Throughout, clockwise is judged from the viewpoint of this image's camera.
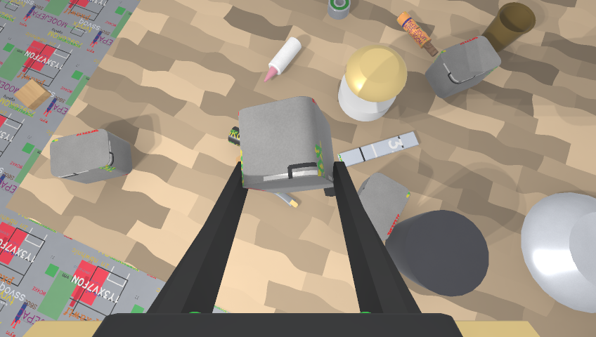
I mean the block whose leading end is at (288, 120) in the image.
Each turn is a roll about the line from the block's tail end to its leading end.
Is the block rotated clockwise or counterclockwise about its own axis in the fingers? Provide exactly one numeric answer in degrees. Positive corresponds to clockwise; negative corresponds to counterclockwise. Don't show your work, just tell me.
-17
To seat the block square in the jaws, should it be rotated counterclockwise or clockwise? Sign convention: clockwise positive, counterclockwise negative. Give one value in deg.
17
